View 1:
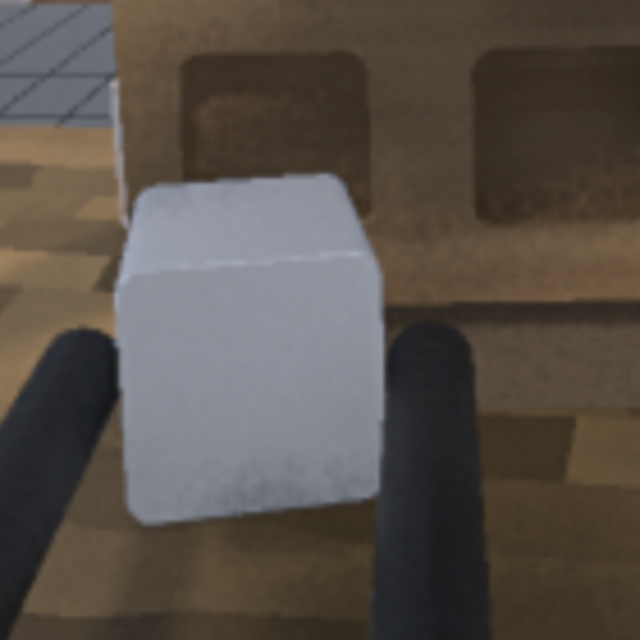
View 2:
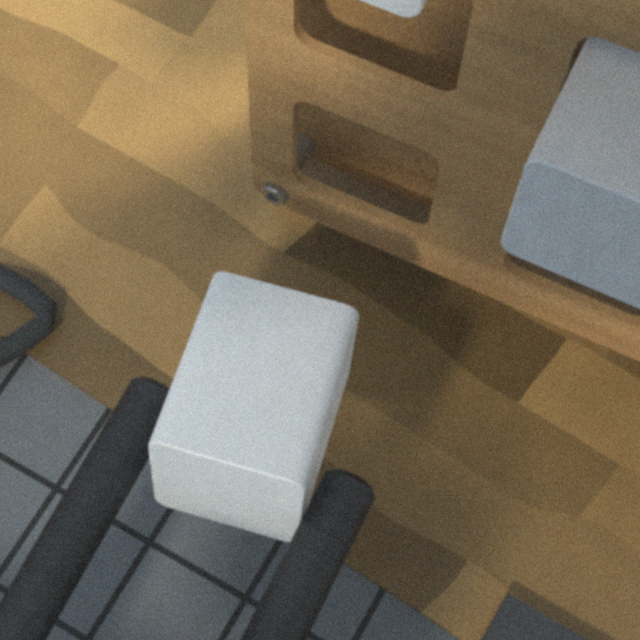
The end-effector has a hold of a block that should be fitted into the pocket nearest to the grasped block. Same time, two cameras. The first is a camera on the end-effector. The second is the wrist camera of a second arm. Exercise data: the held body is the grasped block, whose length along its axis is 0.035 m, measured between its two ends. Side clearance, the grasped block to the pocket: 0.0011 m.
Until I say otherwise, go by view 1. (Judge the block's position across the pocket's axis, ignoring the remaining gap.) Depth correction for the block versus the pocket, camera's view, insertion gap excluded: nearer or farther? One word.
nearer
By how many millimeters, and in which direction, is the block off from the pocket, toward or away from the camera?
7.3 mm away from the camera
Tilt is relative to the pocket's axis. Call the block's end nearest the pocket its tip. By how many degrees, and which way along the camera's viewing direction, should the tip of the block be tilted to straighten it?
10° toward the camera
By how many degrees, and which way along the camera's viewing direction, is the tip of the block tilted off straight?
10° away from the camera
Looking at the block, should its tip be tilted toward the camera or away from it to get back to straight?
toward
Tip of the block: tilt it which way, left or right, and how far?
7° to the right
